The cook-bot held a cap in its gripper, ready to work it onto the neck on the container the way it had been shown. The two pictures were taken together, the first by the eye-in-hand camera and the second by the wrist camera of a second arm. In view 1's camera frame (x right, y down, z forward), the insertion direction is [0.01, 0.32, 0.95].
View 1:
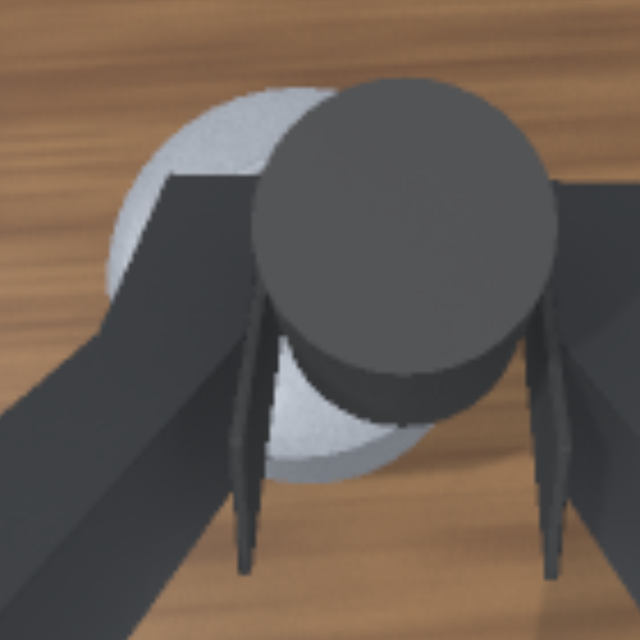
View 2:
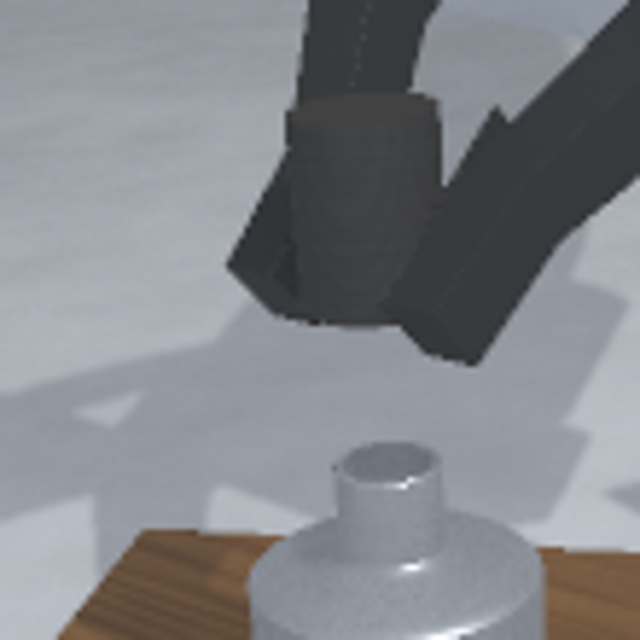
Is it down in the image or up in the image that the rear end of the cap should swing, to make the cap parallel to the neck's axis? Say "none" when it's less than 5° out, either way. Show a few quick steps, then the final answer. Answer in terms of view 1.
Leading end at (402, 304)
20 mm back along its center line: (403, 248)
If it were straight, that would be at (403, 248)
The difference has a component of 0.1 px down in the image
At about 12.86 px/mm, that's 0.1 / 12.86 = 0.0 mm
Its rear end leans asin(0.0 / 20) = 0° that way
Answer: none

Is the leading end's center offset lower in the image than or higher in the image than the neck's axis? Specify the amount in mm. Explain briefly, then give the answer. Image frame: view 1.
Leading end at (402, 304), neck at (285, 224)
Gap along the axis ≈ 17.8 mm
Pushed straight on, it lands at (402, 341)
Its miss has a component of 117.8 px down in the image
Scale that way ≈ 9.59 px/mm
Offset = 117.8 / 9.59 = 12.3 mm
Answer: 12.3 mm lower

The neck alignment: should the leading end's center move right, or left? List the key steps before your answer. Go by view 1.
Leading end at (402, 304), neck at (285, 224)
Gap along the axis ≈ 17.8 mm
Pushed straight on, it lands at (402, 341)
Its miss has a component of 118.5 px right
Scale that way ≈ 9.73 px/mm
Offset = 118.5 / 9.73 = 12.2 mm
Answer: left
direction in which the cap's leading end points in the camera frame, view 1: [0.01, 0.32, 0.95]
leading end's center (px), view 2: (374, 304)
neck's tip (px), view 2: (387, 462)
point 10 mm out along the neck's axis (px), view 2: (383, 396)
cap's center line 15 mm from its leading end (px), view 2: (368, 202)
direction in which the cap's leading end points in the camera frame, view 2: [0.07, 0.87, 0.49]
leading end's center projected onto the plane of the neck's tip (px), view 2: (382, 417)

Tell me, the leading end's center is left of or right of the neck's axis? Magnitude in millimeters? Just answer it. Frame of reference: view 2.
0.3 mm left
